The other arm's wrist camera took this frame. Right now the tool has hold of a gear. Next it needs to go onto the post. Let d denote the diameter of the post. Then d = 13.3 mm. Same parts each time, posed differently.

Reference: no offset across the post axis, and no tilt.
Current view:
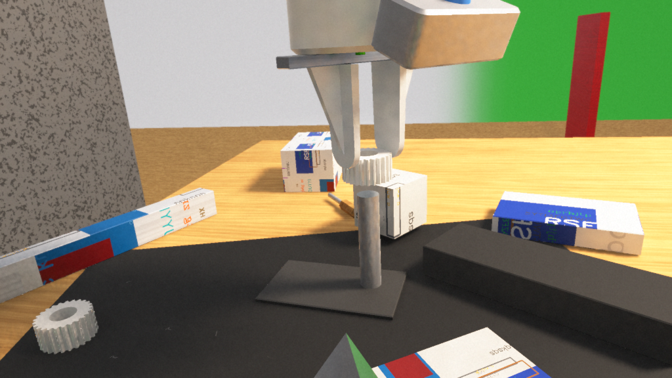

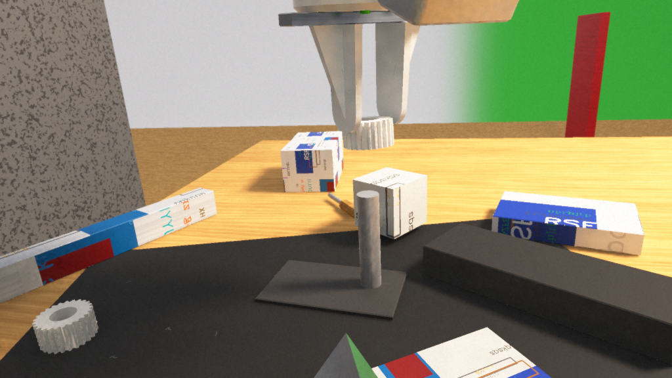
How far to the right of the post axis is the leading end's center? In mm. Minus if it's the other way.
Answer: 1.6
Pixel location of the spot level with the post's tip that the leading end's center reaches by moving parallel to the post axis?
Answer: [370, 192]
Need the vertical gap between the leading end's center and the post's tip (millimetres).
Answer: 29.1 mm
